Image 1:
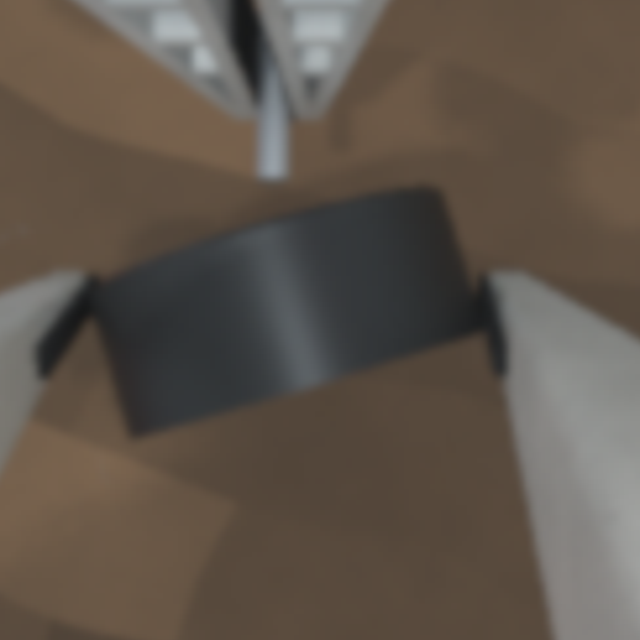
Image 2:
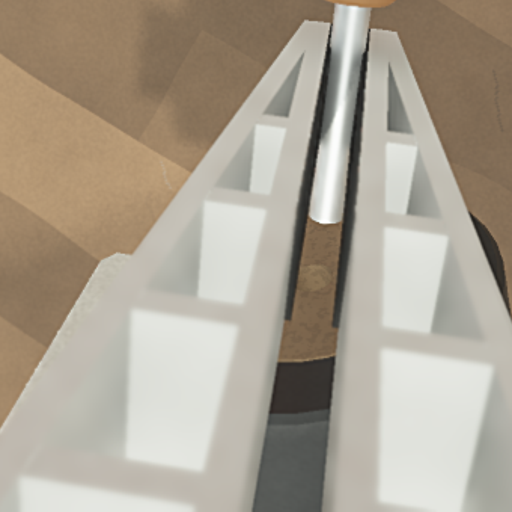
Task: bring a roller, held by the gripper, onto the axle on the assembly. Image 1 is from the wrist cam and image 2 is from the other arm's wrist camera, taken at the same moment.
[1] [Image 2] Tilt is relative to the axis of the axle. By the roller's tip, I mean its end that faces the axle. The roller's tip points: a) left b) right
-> a
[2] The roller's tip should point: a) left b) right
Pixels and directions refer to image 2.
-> b
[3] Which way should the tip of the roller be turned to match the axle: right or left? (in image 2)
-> Right
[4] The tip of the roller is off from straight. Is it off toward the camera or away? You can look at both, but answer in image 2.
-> toward
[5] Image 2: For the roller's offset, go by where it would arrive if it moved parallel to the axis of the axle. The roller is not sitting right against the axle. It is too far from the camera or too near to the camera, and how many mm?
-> Too near to the camera, by 0.9 mm.
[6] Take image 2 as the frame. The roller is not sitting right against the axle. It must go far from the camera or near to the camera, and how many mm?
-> Far from the camera, by 0.9 mm.
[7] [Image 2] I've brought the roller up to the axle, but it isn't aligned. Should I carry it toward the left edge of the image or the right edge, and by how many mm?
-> The right edge, 0.7 mm
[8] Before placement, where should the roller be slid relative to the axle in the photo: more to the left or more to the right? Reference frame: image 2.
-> It should be slid more to the right.
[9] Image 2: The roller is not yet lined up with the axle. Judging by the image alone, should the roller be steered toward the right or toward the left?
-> Toward the right
